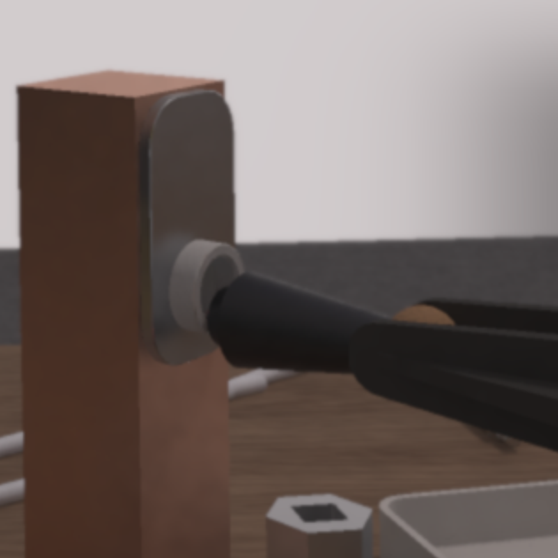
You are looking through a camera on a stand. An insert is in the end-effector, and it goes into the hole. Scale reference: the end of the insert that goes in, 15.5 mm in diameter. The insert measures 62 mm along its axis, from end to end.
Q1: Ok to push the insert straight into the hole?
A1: No. Shift the insert 6 mm toward the top of the picture and 2 mm toward the viewer. Then push it straight in.
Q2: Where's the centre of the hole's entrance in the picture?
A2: [220, 289]
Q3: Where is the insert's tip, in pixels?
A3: [224, 315]
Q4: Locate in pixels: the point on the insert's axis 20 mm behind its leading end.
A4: [291, 328]
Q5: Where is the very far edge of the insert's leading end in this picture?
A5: [240, 318]
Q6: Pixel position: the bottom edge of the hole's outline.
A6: [215, 321]
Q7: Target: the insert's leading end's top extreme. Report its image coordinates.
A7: [228, 287]
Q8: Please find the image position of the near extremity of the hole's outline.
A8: [202, 286]
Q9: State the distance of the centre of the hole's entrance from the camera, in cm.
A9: 47.1 cm
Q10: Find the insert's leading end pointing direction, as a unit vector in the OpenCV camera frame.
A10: [-0.72, -0.02, 0.69]
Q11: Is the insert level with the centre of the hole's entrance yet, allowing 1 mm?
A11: yes
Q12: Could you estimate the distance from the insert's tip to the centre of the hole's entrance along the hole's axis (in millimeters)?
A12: 1 mm
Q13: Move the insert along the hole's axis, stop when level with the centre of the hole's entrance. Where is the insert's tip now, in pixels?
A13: [221, 315]
